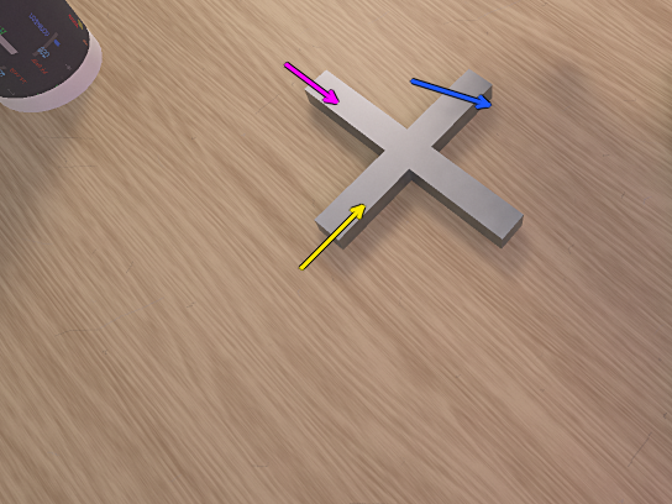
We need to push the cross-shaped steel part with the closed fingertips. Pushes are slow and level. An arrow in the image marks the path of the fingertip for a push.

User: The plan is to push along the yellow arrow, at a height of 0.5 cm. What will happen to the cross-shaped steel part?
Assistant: It slides along with almost no turn.
